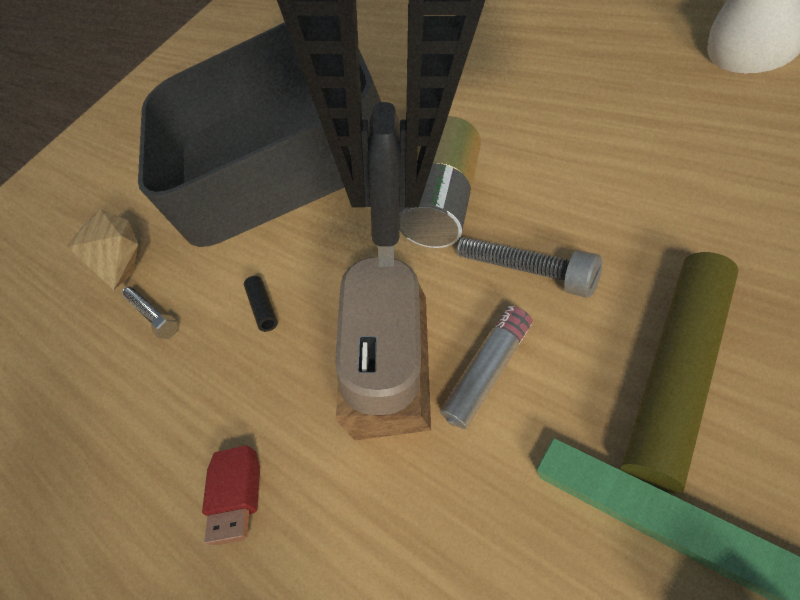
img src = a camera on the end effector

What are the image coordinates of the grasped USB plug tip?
(386, 251)
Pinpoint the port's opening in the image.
(367, 354)
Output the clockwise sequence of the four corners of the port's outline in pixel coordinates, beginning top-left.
(360, 337), (375, 337), (375, 372), (358, 372)
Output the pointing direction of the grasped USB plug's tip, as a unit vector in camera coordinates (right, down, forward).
[0.00, 0.59, 0.81]
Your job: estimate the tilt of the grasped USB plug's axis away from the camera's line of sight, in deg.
41°
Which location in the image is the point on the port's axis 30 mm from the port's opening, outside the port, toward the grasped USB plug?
(363, 296)
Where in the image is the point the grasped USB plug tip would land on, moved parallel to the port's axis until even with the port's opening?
(387, 298)
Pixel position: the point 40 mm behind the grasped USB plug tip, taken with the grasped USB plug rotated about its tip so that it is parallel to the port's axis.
(384, 142)
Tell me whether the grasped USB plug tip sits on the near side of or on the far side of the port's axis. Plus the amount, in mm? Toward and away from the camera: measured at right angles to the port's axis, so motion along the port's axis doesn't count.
Far side, 21.0 mm
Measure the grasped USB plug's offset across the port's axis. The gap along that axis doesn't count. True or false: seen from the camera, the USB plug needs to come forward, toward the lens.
True
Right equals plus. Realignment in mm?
-7.0 mm
